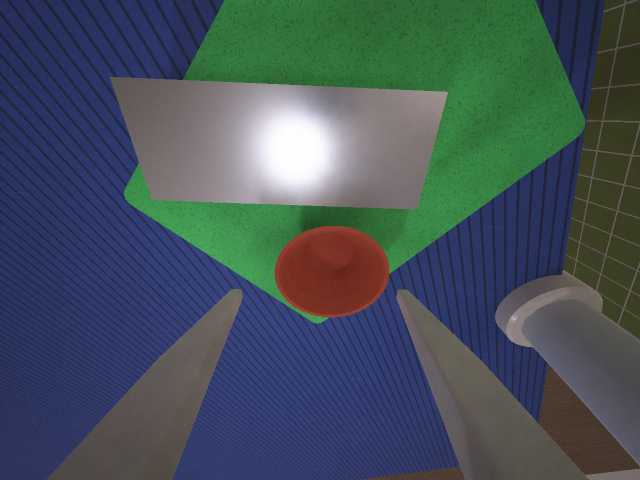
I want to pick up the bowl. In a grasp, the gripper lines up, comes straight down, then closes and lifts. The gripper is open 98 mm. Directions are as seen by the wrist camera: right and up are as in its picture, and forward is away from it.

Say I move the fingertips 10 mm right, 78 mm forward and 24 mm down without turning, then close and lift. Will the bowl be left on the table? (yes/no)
yes
